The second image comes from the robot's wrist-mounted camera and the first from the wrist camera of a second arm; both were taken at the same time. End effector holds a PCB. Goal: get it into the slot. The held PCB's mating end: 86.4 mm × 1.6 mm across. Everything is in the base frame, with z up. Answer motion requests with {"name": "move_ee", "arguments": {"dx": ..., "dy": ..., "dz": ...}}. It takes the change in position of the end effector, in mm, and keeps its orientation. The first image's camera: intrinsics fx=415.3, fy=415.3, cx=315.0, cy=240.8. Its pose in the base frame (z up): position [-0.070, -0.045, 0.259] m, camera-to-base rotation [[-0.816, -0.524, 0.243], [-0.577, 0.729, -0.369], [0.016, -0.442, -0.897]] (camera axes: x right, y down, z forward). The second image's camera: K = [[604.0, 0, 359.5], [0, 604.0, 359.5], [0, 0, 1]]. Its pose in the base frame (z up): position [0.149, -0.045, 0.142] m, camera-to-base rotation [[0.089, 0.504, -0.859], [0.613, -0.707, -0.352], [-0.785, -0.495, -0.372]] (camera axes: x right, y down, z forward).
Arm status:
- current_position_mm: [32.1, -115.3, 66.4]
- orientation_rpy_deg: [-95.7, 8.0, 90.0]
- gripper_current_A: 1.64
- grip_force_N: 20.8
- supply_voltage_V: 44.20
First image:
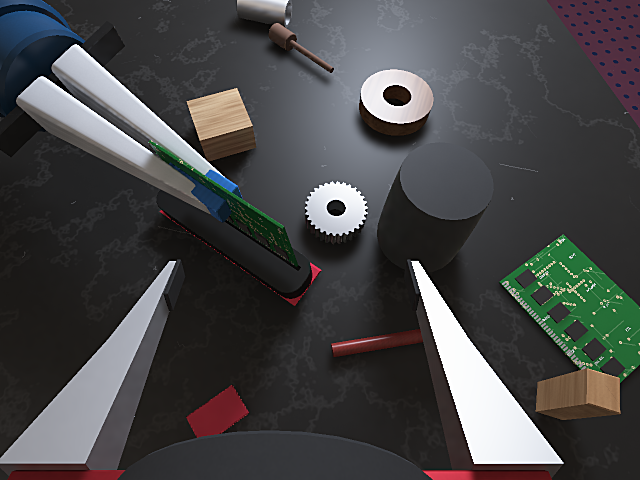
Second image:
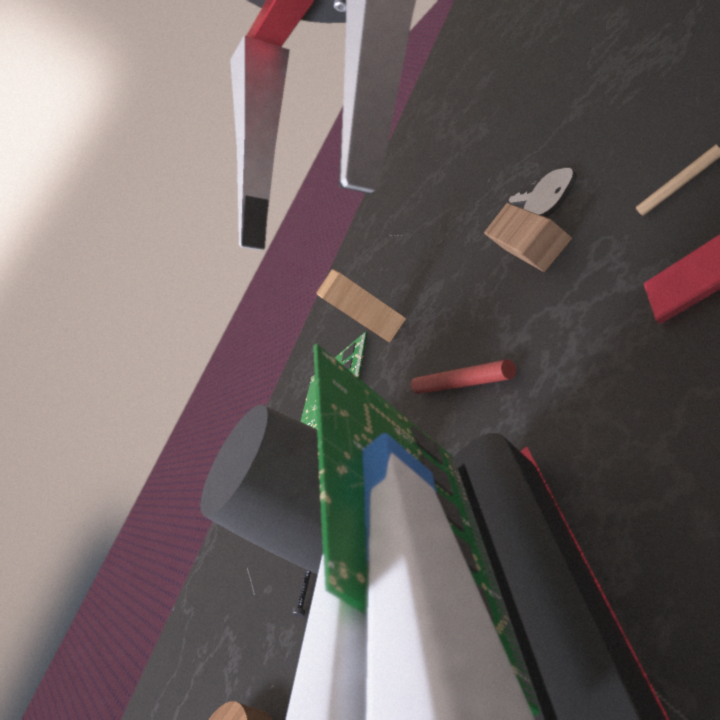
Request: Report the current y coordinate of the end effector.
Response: -115.3 mm
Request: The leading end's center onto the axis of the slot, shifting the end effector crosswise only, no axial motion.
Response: {"name": "move_ee", "arguments": {"dx": 0.0, "dy": -0.3, "dz": 0.0}}
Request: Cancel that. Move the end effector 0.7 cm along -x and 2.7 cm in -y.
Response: {"name": "move_ee", "arguments": {"dx": -7.0, "dy": -27.0, "dz": 0.0}}
